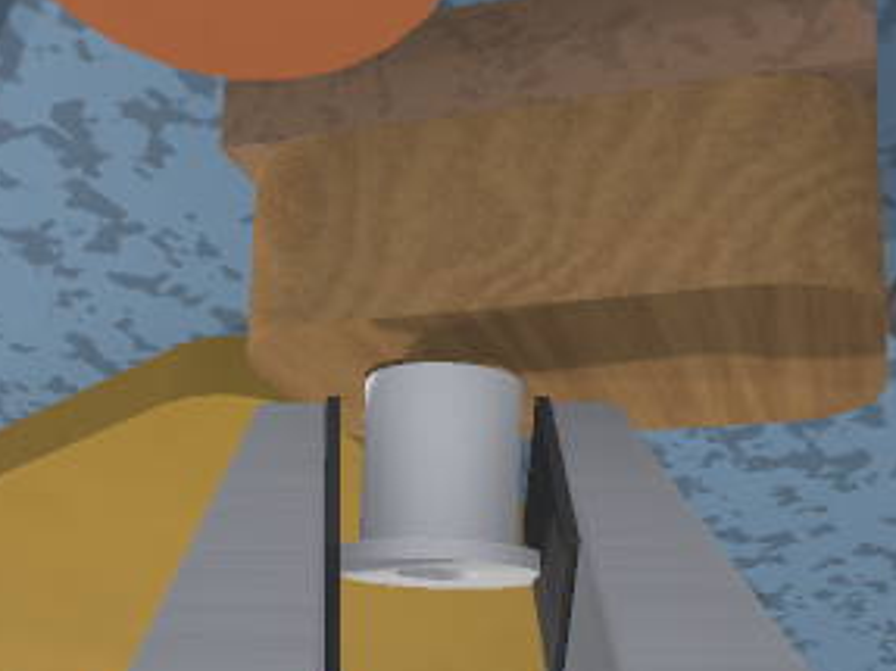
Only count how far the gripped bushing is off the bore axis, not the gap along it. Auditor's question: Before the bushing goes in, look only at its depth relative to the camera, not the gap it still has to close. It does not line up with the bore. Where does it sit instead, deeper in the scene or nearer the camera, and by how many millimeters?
Nearer the camera, 7.7 mm
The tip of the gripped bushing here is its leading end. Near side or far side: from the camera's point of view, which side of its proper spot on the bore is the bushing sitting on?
Near side
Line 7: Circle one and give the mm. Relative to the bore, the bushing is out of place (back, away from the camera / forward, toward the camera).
Forward, toward the camera, 7.7 mm
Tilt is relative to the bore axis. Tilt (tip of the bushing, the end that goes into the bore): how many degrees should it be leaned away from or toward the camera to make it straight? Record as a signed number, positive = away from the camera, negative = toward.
2°
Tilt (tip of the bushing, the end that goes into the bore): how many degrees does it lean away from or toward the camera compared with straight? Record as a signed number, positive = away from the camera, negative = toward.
-2°
